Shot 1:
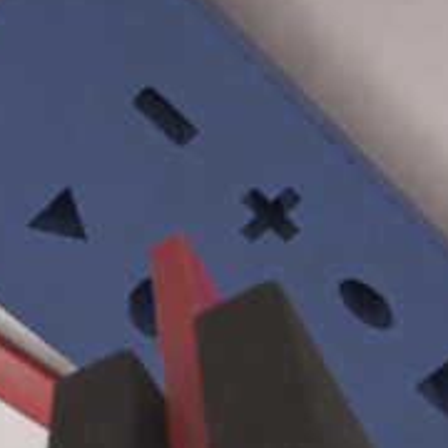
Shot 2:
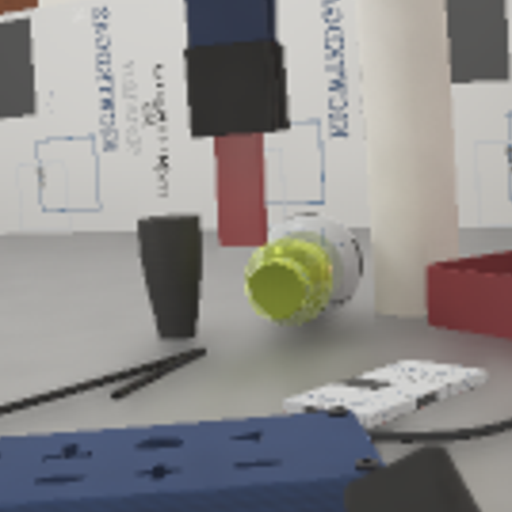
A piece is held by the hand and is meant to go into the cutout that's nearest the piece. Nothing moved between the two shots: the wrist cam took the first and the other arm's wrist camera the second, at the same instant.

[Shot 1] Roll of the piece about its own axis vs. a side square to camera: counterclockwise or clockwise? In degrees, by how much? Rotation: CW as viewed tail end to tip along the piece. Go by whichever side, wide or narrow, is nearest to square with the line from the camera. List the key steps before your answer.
Across its tip, its midline runs from (172, 291) to (206, 274)
Square to the camera, that would run from (170, 286) to (208, 279)
So it's rolled about 19° counterclockwise
Answer: counterclockwise, 19 degrees

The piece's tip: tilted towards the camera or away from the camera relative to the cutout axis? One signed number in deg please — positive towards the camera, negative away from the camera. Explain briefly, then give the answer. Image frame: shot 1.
Tip at (189, 282)
10 mm back along its center line: (197, 325)
If it were straight, that would be at (194, 330)
The difference has a component of 4.5 px towards the camera
At about 8.29 px/mm, that's 4.5 / 8.29 = 0.5 mm
Its tail end leans asin(0.5 / 10) = 3° that way, so its tip points away from the camera
Answer: -3

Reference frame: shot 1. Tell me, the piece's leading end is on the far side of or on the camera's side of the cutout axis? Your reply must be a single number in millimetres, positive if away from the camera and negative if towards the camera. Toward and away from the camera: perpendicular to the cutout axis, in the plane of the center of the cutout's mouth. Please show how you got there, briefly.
Shot 1: tip at (189, 282), cutout at (165, 117)
Shot 2: tip at (243, 244), cutout at (257, 464)
Let g be the gap along the axis, d the offset away from shot 1's camera, and s the offset to the right in shot 1
s ≈ 1.1 mm
In shot 1 it looks 18.7 mm out along the axis: 0.33 g + 0.94 d - 0.01 s = 18.7
In shot 2 it looks 55.4 mm out along the axis: 0.95 g + 0.18 d - 0.24 s = 55.4
Solving: g = 58.7 mm, d = -0.7 mm
Answer: -0.7

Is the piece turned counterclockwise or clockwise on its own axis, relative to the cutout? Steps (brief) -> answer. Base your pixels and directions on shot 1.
Across its tip, its midline runs from (172, 291) to (206, 274)
Matched to the cutout, that would run from (175, 295) to (202, 270)
So it's rolled about 17° clockwise
Answer: clockwise
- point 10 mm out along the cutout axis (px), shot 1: (167, 138)
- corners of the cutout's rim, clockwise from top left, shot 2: (234, 463), (279, 459), (281, 464), (235, 468)
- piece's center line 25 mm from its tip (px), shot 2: (239, 146)
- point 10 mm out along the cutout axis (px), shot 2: (255, 428)
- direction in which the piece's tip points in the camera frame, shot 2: [0.04, 0.96, 0.28]
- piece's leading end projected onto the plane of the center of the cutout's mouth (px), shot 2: (258, 465)
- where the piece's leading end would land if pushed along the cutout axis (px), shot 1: (171, 110)

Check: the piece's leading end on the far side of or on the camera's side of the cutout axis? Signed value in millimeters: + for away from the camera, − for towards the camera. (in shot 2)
-1.5

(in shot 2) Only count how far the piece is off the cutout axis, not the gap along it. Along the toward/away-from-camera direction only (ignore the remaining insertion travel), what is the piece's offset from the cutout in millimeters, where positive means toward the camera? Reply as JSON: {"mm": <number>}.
{"mm": 1.5}
